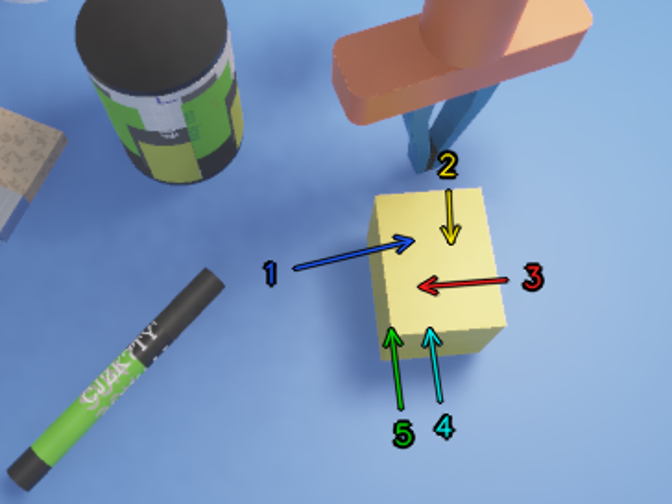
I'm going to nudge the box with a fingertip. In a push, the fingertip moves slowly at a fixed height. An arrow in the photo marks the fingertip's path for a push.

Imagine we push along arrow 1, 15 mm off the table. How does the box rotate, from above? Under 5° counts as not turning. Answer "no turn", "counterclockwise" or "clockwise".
clockwise
